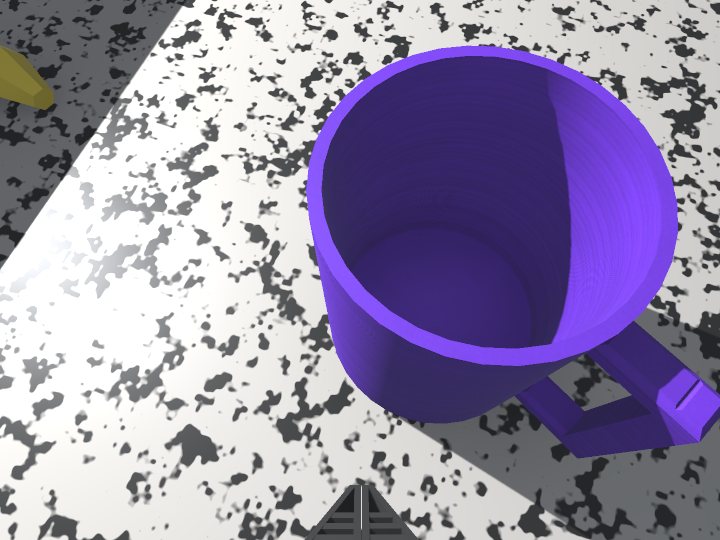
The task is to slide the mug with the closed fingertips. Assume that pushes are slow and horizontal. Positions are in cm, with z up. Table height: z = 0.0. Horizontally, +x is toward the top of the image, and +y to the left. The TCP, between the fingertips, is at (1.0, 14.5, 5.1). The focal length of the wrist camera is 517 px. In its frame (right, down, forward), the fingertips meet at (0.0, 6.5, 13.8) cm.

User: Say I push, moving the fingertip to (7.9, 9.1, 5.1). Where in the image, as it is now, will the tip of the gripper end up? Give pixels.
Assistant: (529, 274)

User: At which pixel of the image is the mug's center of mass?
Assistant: (463, 290)

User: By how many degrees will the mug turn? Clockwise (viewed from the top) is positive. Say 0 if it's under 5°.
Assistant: -30

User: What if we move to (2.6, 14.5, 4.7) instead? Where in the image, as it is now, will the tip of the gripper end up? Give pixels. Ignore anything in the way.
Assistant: (361, 451)

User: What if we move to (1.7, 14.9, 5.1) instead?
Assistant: (346, 485)

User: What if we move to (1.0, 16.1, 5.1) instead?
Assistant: (298, 511)

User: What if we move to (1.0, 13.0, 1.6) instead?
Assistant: (406, 506)

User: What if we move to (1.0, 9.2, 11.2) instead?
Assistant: (697, 528)

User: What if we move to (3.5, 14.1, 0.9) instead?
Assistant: (370, 430)

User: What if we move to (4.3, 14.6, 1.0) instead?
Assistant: (357, 407)
